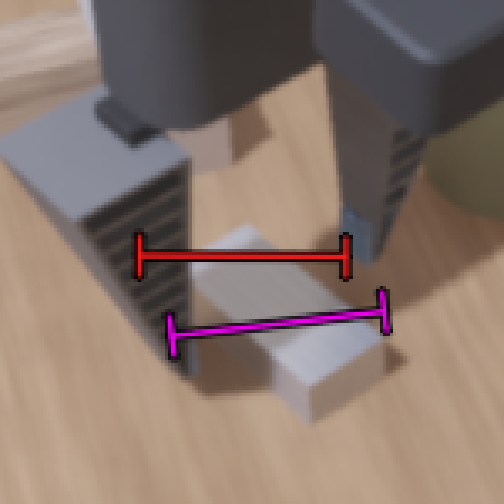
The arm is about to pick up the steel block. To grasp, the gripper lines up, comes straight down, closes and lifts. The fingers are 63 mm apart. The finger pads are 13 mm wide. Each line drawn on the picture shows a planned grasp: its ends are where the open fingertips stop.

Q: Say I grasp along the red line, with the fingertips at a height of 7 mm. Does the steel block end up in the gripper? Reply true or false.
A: false
